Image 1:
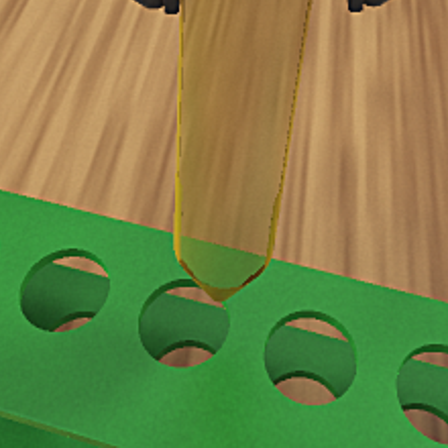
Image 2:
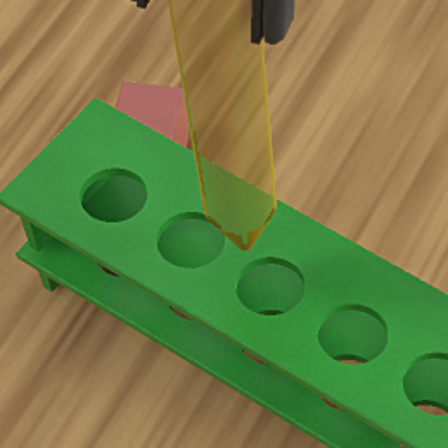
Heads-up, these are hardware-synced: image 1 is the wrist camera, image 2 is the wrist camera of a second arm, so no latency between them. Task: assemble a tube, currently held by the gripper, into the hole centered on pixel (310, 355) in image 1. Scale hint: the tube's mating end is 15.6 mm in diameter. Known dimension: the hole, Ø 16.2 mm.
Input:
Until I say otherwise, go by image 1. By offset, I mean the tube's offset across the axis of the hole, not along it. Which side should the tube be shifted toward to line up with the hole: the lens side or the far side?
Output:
the lens side
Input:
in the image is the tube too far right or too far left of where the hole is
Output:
too far left
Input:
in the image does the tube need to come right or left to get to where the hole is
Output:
right
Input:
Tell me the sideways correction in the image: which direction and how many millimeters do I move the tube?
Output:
Right, 16 mm
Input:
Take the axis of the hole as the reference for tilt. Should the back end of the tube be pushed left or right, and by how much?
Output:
Left, 2.7°
